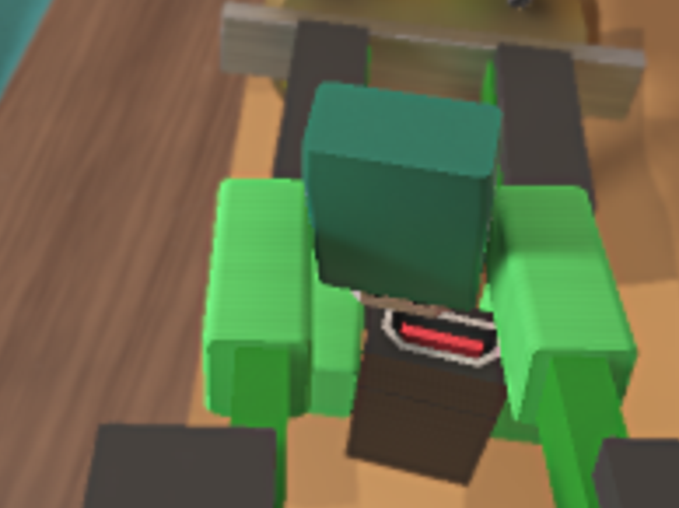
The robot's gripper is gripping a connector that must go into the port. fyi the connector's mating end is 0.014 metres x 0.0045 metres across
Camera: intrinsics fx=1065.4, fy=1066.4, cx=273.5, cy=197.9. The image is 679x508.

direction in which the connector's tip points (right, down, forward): [0.10, 0.48, 0.87]
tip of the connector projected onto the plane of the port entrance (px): (395, 323)
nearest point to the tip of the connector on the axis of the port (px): (450, 308)
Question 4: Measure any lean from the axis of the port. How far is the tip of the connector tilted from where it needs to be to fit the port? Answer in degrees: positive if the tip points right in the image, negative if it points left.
+4°
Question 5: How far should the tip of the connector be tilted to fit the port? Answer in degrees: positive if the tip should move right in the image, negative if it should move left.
-4°
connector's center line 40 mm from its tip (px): (401, 137)
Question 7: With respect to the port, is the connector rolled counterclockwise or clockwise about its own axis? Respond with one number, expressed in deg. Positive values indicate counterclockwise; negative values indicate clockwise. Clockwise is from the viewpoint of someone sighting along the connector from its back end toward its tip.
0
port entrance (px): (443, 334)
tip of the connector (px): (401, 296)
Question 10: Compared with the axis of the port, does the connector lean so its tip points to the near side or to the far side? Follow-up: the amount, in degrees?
far side, 9°
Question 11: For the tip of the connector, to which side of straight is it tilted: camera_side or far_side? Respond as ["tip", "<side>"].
["tip", "far_side"]
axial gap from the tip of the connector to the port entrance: 7.1 mm
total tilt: 10°
